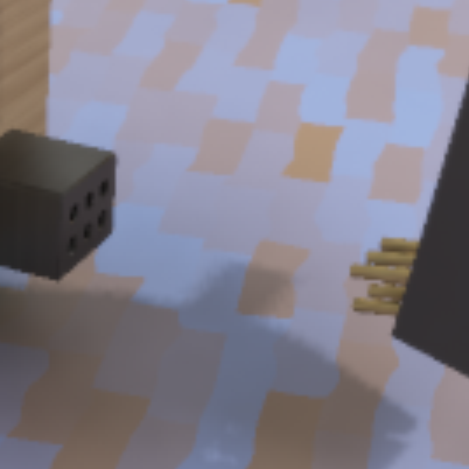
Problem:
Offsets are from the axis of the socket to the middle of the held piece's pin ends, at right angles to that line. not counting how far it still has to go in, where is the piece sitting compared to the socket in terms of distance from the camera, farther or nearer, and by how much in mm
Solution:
nearer, 3 mm

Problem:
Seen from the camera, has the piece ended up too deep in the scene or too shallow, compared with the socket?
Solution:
Too shallow

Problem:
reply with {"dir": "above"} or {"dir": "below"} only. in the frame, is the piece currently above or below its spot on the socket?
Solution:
{"dir": "above"}

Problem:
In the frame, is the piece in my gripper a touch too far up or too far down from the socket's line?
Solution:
up

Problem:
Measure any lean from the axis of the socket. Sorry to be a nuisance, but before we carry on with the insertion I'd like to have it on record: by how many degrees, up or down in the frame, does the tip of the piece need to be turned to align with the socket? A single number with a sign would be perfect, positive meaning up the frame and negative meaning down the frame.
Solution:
+7°

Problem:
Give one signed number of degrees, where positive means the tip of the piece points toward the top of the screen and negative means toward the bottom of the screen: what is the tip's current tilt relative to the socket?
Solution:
-7

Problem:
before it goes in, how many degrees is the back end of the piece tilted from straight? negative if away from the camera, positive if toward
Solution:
+10°

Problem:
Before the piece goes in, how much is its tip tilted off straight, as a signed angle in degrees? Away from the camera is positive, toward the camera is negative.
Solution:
+10°
